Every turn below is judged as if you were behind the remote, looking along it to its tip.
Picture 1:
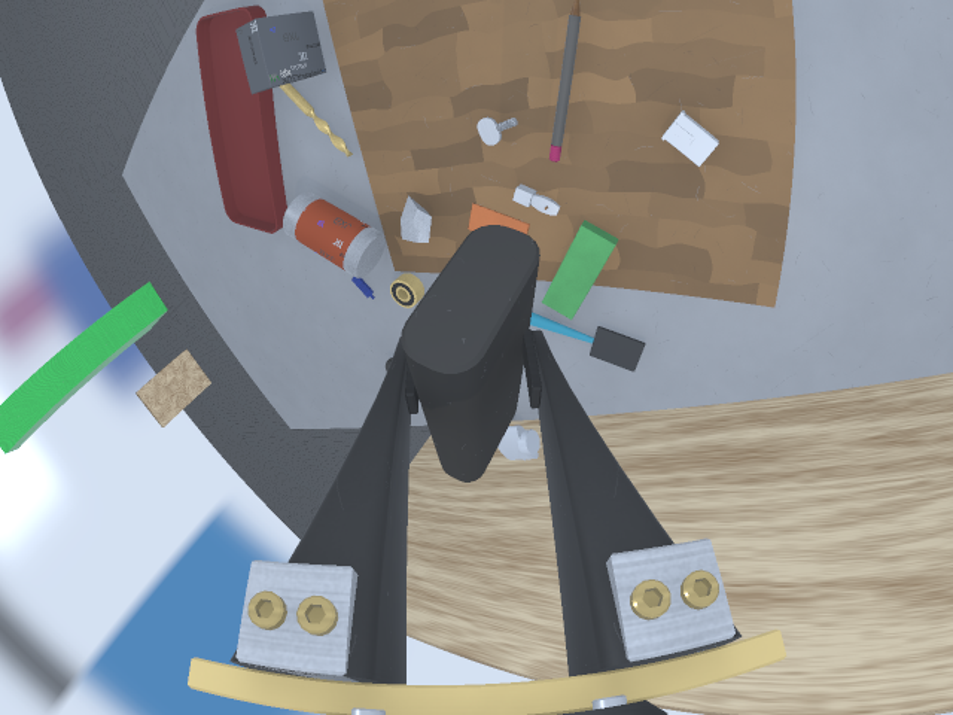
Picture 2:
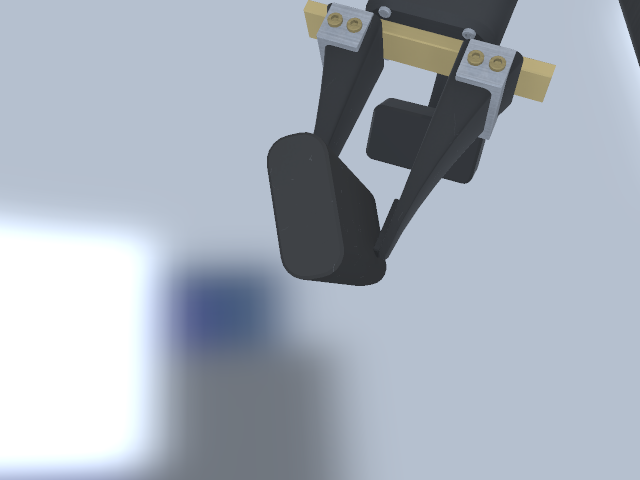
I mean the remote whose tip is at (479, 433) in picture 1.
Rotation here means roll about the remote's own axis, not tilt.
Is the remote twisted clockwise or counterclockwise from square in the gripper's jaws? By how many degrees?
30° clockwise
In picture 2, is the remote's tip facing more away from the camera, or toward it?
Toward
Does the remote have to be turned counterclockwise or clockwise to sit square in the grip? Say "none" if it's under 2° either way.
Counterclockwise
